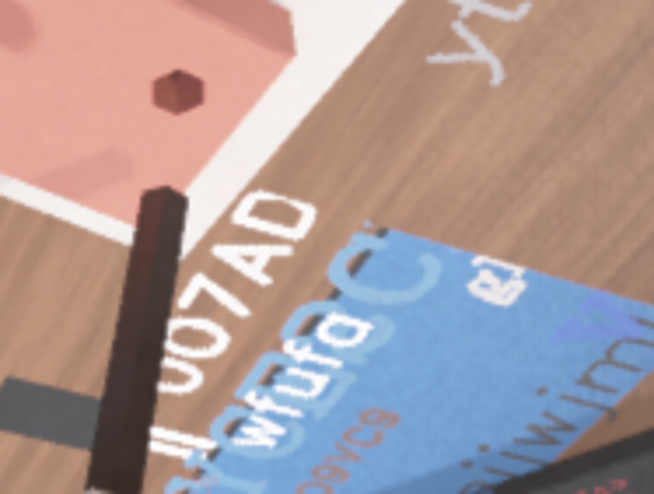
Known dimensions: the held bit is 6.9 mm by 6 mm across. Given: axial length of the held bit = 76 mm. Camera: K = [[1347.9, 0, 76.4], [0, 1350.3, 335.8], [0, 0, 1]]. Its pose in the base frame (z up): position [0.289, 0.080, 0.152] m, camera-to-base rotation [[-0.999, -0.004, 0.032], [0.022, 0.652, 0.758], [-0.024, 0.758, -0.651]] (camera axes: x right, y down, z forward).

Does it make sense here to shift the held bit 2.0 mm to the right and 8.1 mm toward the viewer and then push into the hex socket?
Not yet. Swing the held bit's tail end 8° to the right and 2° toward the viewer, pivoting on its tip. Twist it 4° anticlockwise, as seen from its tail end. Then make that move, and guide it straight in.
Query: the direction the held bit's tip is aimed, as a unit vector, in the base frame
[-0.15, -0.05, -0.99]
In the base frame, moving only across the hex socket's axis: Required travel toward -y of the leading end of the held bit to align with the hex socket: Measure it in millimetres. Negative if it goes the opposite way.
8.2
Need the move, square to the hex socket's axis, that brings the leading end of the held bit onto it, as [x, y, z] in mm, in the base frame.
[-1.6, -8.2, 0.0]
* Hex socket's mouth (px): (177, 92)
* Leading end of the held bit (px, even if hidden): (165, 201)
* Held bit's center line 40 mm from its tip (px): (116, 473)
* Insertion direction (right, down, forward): [0.02, -0.76, 0.65]
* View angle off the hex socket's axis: 39°
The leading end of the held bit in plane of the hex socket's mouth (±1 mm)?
No
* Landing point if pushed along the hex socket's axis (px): (163, 142)
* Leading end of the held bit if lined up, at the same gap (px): (180, 151)
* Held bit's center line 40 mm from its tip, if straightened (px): (172, 466)
